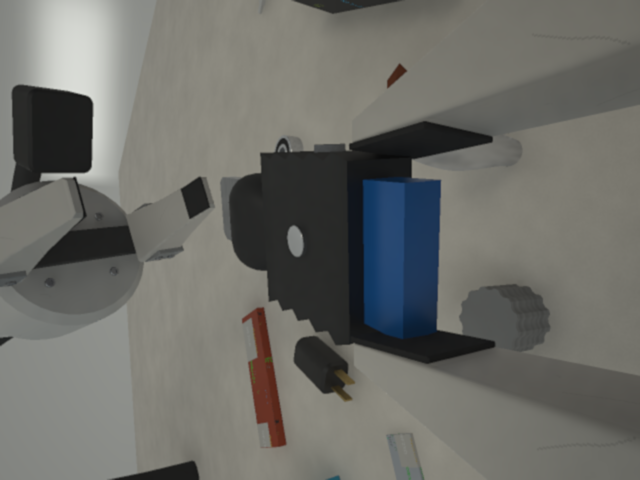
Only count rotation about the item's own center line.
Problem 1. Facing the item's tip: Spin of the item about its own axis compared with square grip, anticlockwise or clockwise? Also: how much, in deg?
Clockwise, 7.8°

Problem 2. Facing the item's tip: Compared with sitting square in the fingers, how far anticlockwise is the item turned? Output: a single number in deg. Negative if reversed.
-7.8

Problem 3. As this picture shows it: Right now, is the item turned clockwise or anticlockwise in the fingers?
Anticlockwise
